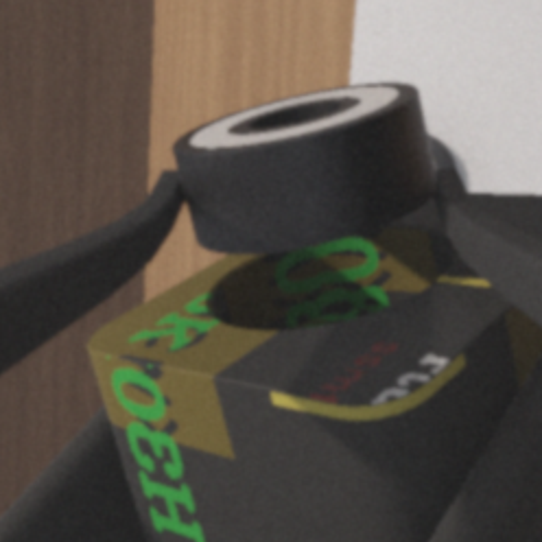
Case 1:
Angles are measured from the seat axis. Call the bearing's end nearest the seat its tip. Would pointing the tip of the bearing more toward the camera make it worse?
Yes
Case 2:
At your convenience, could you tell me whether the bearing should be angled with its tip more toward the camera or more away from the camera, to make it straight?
Away
